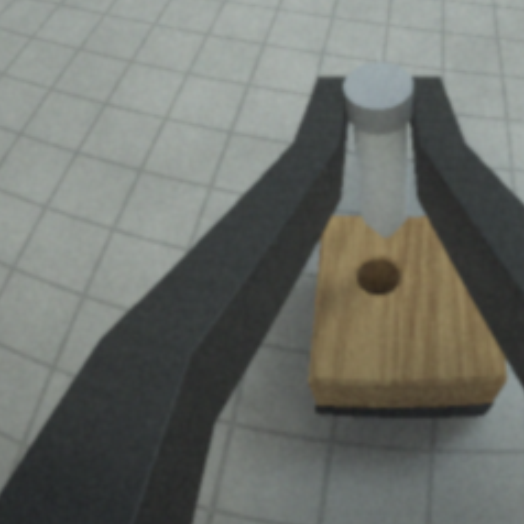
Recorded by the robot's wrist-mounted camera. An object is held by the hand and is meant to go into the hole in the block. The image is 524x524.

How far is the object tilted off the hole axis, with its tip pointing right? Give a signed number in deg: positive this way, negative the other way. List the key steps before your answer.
Tip at (386, 233)
50 mm back along its center line: (380, 117)
If it were straight, that would be at (387, 121)
The difference has a component of 7.7 px left
At about 4.4 px/mm, that's 7.7 / 4.4 = 1.8 mm
Its tail end leans asin(1.8 / 50) = 2° that way, so its tip points right
=> +2
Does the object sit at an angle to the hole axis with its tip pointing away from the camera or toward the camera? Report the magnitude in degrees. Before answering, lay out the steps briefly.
If it were straight, the object would be seen about 31° from end-on
It's seen about 32° from end-on
Its tail end leans 32 - 31 = 1° away from the camera, so its tip points toward the camera
=> toward, 1°
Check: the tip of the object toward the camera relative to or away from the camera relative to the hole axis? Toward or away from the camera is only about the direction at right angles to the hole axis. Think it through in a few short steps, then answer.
Tip at (386, 233), hole at (378, 275)
Gap along the axis ≈ 18.9 mm
Pushed straight in, it lands at (385, 263)
Its miss has a component of 12.2 px away from the camera
Scale that way ≈ 2.72 px/mm
Offset = 12.2 / 2.72 = 4.5 mm
=> away
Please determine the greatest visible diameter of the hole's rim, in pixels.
44 px
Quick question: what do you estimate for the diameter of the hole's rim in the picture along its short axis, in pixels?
37 px
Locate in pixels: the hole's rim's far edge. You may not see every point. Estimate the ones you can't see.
(378, 257)
